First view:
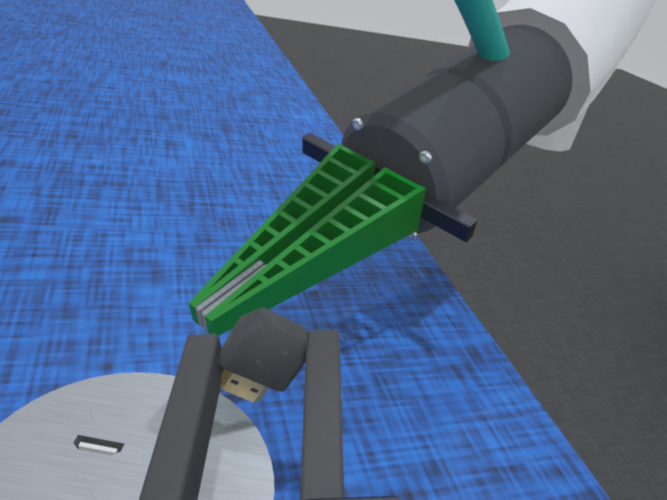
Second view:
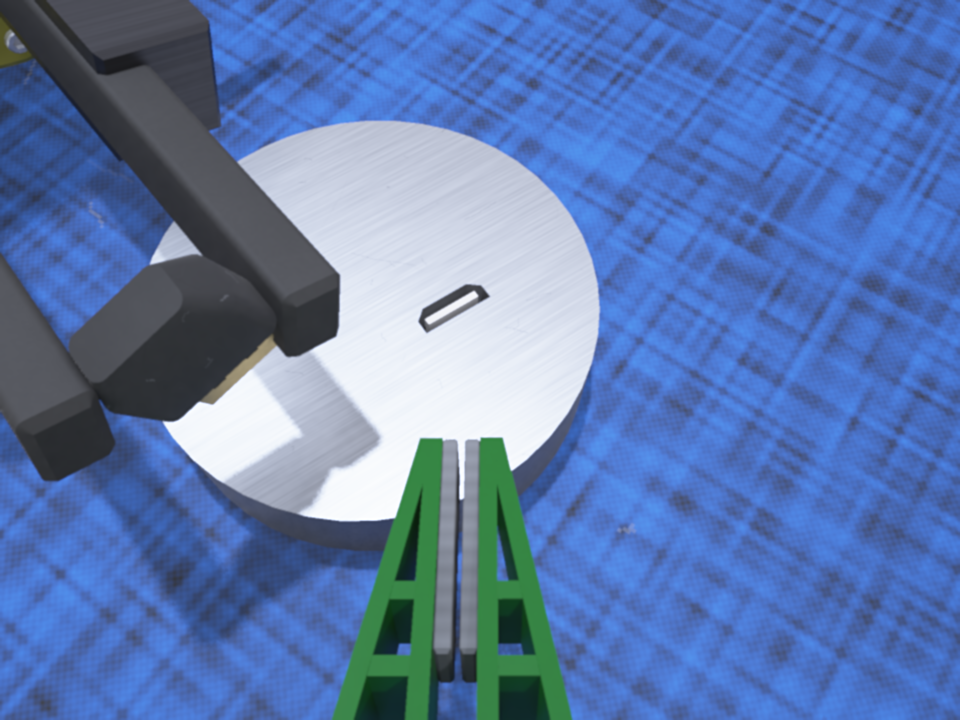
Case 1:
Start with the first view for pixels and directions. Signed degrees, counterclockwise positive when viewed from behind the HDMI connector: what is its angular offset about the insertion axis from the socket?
+5.5

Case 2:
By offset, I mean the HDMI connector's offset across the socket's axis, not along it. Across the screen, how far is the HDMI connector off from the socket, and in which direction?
38.9 mm to the right

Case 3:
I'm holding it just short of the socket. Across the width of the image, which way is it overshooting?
To the right.

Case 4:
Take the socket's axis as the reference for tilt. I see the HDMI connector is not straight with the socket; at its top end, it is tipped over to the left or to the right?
It is tipped to the right.
